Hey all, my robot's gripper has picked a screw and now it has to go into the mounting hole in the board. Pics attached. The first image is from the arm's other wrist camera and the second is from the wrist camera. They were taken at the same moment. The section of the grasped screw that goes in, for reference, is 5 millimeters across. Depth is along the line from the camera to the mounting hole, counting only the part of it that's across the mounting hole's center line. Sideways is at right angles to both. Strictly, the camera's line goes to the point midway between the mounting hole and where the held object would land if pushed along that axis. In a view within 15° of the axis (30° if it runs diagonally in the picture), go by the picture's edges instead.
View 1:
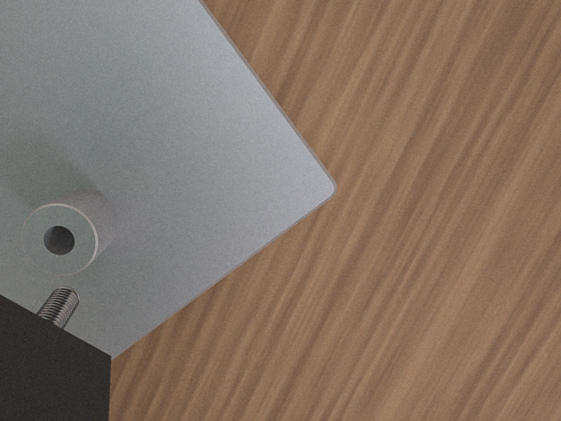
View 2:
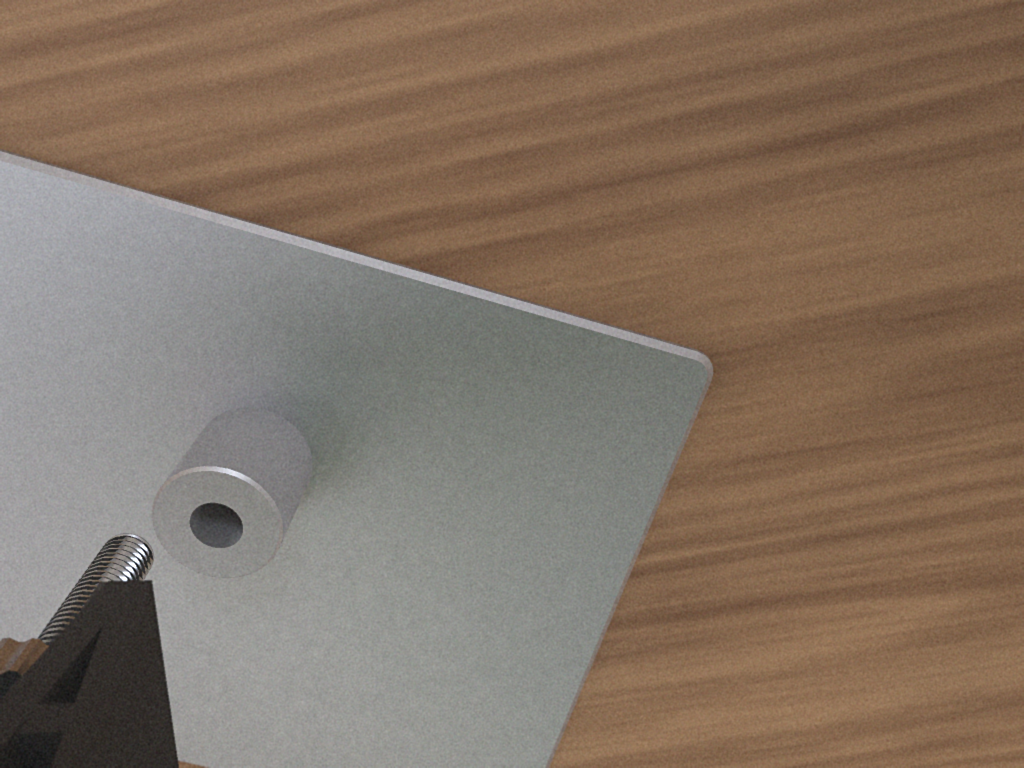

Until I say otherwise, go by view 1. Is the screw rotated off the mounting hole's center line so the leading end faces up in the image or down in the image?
Up
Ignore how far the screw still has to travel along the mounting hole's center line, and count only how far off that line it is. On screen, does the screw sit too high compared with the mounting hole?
No
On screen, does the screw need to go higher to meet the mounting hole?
Yes
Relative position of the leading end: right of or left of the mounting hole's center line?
Right
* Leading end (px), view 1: [66, 298]
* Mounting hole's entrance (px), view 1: [59, 240]
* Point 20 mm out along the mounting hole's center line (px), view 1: [14, 273]
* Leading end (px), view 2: [129, 554]
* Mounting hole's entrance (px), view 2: [216, 525]
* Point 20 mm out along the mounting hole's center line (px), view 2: [153, 634]
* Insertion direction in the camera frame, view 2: [0.02, -0.41, 0.91]
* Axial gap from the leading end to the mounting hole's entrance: 19.7 mm
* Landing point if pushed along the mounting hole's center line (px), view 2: [197, 456]
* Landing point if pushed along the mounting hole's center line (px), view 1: [99, 261]
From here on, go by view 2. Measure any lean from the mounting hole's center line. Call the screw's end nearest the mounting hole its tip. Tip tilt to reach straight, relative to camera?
6° toward the camera.
